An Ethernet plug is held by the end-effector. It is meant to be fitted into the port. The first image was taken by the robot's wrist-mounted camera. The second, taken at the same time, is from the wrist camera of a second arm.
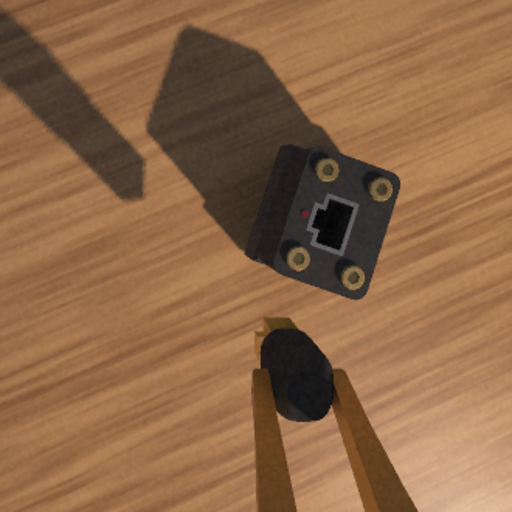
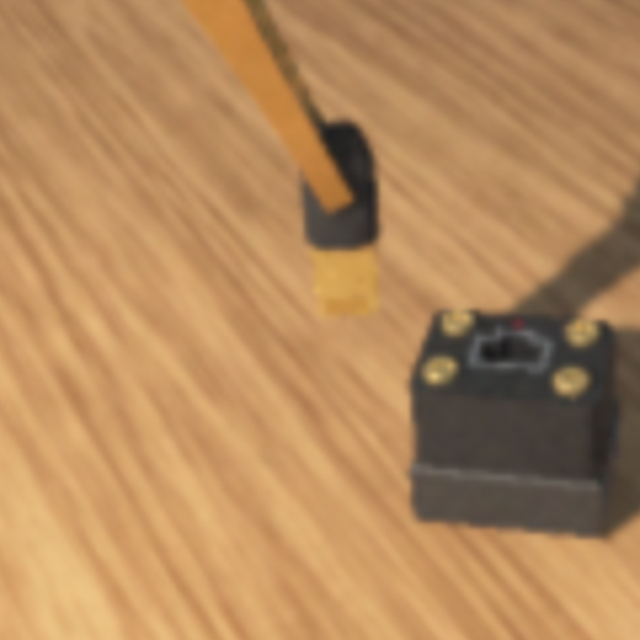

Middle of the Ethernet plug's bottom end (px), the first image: (276, 341)
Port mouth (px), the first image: (334, 224)
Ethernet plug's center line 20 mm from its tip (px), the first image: (291, 366)
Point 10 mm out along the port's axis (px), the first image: (349, 228)
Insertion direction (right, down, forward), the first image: [-0.09, 0.06, 0.99]
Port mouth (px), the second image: (510, 352)
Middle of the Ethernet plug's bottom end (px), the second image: (348, 307)
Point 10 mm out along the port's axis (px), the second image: (508, 307)
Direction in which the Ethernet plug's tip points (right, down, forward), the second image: [0.03, 0.87, 0.50]
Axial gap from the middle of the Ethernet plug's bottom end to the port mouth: 2.8 mm
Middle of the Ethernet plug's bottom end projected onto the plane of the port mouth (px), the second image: (349, 319)
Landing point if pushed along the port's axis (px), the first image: (273, 337)
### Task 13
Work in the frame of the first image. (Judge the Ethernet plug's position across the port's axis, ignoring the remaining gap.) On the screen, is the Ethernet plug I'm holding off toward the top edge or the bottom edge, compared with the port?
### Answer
bottom
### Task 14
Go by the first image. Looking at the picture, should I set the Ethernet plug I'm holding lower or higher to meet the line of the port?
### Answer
higher
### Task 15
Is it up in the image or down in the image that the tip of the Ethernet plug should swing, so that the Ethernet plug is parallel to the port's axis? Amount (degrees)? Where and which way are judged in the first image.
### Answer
2.0 degrees up
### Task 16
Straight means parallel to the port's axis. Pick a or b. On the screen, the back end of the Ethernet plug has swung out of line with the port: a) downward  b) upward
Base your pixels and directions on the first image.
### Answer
b
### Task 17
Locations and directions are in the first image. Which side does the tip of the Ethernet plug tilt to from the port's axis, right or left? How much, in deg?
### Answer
5.3 degrees right
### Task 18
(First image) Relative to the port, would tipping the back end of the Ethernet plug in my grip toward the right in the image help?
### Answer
Yes
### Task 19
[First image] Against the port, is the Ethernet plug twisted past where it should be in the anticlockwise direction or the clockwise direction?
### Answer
anticlockwise
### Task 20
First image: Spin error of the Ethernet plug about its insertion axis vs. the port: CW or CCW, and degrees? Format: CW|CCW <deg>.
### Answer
CCW 19.3
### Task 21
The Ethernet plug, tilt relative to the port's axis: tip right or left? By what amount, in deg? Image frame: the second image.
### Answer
1.6 degrees left
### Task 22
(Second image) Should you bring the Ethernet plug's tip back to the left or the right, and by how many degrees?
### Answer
The right, 1.6°
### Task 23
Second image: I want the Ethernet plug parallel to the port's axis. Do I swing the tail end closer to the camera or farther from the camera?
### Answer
Closer
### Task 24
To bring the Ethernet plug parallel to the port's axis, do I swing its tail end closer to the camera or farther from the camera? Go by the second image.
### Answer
Closer
